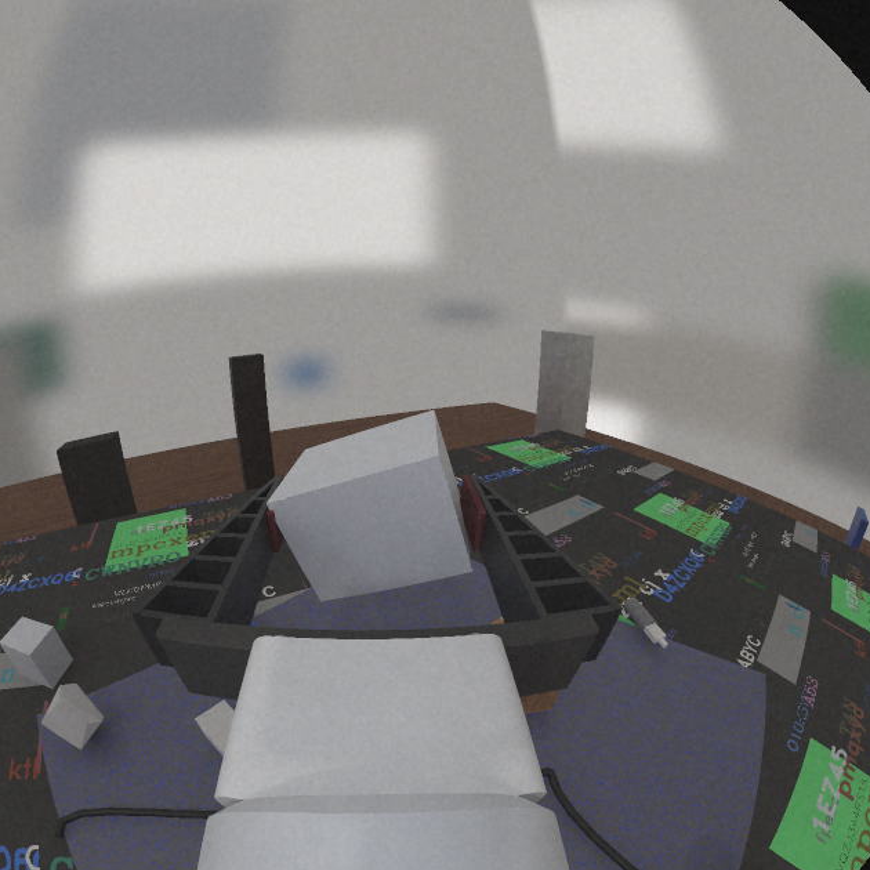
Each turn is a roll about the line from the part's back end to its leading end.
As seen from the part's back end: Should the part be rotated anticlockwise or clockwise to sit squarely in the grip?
Clockwise
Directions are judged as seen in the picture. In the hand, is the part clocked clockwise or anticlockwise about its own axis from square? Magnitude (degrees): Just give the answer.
19.5° anticlockwise
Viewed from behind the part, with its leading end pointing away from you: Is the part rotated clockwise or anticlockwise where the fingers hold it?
Anticlockwise
